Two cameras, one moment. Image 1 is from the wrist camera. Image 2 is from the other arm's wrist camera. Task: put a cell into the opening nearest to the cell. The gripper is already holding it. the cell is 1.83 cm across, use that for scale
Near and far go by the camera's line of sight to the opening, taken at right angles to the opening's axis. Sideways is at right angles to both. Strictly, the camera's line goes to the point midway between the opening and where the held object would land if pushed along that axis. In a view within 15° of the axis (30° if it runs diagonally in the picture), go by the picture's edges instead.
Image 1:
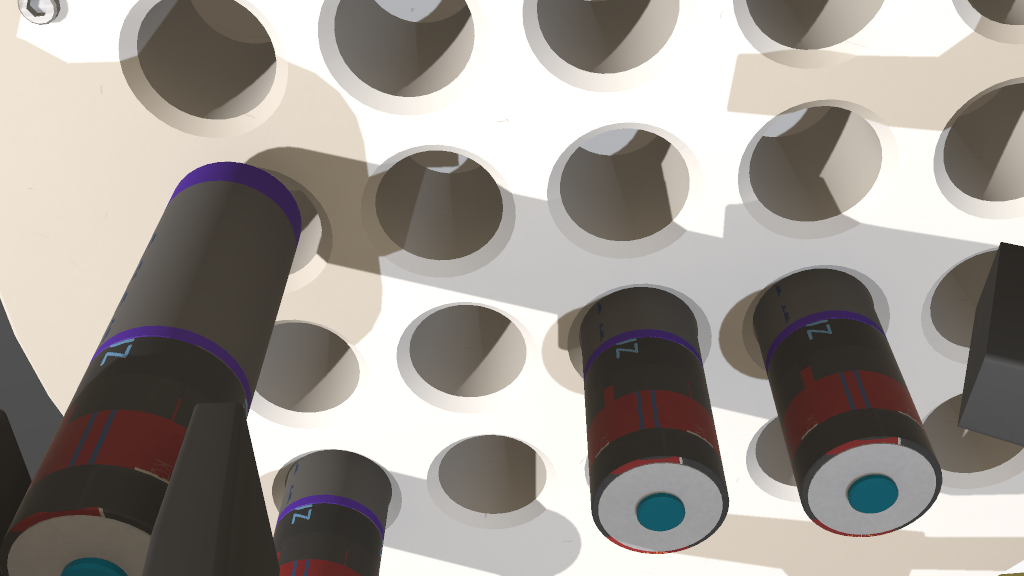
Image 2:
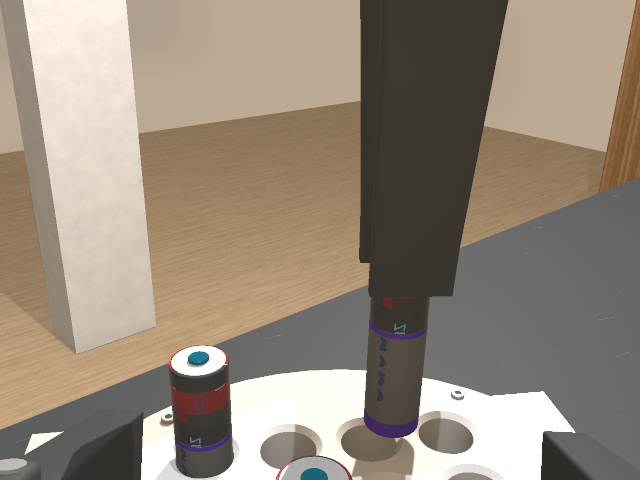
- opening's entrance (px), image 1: (256, 233)
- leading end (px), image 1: (236, 217)
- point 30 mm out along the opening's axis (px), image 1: (209, 359)
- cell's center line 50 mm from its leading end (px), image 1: (140, 466)
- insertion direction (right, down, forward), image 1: [0.01, -0.57, 0.82]
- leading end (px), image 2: (390, 420)
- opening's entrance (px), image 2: (368, 438)
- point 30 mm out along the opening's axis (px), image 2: (373, 363)
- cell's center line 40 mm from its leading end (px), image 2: (398, 317)
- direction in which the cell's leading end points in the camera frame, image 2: [-0.02, 0.92, 0.40]
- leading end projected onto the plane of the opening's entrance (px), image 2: (389, 437)
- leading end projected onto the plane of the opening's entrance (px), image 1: (246, 192)

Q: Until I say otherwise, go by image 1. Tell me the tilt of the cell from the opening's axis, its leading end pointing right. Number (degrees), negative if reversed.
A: 0

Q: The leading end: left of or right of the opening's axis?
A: left

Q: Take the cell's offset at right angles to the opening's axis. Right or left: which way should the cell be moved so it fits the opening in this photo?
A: right

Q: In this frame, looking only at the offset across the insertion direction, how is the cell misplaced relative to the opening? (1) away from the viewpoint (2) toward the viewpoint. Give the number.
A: 2
